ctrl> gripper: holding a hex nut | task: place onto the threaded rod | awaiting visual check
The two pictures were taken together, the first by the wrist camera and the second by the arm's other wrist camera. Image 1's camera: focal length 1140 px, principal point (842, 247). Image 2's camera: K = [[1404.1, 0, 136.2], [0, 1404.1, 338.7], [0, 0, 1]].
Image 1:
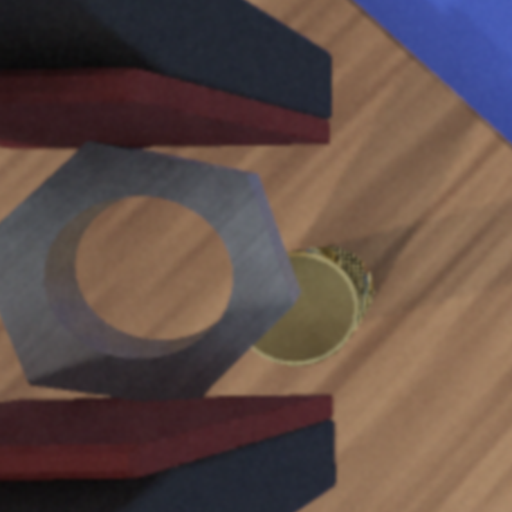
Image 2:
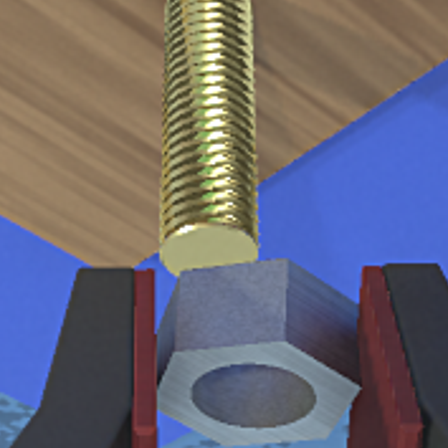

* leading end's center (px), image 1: (162, 266)
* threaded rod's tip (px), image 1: (296, 308)
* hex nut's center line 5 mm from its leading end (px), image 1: (150, 272)
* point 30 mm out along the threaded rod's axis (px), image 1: (249, 340)
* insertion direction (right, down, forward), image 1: [-0.35, -0.01, 0.94]
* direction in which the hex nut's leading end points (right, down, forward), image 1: [-0.38, -0.07, 0.92]
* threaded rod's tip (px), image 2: (208, 256)
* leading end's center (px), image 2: (257, 314)
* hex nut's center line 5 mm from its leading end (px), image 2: (254, 362)
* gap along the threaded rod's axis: 12.5 mm
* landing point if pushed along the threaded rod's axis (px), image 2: (254, 206)
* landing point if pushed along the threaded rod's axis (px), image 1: (193, 261)
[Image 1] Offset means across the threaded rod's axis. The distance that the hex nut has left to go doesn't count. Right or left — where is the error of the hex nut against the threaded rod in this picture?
Left
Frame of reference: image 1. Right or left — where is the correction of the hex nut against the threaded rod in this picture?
Right
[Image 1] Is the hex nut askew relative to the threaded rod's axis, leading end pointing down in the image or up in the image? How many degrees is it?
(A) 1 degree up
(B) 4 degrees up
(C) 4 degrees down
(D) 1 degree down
B
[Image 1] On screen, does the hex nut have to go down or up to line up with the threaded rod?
Down
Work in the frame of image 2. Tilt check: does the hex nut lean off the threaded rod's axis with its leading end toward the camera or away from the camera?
toward
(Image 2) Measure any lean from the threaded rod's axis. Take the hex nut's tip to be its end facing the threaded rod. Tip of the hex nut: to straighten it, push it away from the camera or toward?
Away
